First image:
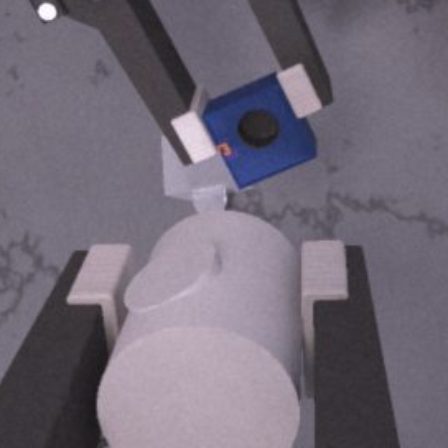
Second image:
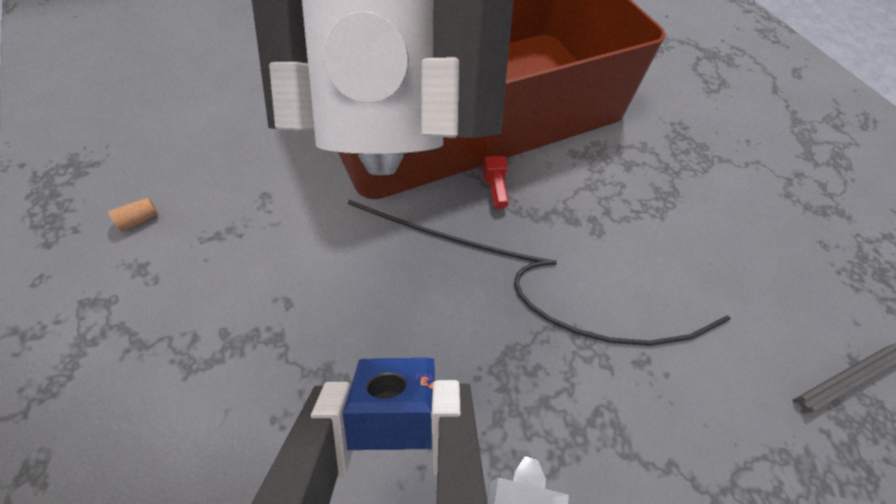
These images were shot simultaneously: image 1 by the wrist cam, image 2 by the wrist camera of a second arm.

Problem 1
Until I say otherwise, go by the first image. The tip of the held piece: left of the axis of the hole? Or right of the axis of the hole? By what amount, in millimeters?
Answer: left, 1.1 mm

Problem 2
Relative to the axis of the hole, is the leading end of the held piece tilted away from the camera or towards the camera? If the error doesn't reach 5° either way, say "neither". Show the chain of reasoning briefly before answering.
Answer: If it were straight, the held piece would be seen about 32° from end-on
It's seen about 33° from end-on
Its rear end leans 33 - 32 = 1° away from the camera, so its leading end points towards the camera
Final answer: neither
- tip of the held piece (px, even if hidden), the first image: [229, 260]
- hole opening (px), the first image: [258, 129]
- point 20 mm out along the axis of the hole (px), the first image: [253, 157]
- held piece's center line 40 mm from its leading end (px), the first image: [199, 407]
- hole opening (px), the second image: [386, 385]
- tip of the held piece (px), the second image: [381, 172]
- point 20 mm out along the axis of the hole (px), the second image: [381, 328]
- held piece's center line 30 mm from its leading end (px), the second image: [376, 42]
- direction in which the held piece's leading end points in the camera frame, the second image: [-0.01, 0.93, 0.36]
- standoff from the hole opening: 64.8 mm
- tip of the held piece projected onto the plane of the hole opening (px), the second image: [396, 380]
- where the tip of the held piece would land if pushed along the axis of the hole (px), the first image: [252, 139]

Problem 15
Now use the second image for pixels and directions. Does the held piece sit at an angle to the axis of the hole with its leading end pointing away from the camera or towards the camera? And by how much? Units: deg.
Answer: towards, 1°

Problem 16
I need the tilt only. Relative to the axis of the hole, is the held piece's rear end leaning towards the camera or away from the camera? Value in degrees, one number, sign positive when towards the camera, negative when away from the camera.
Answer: -1
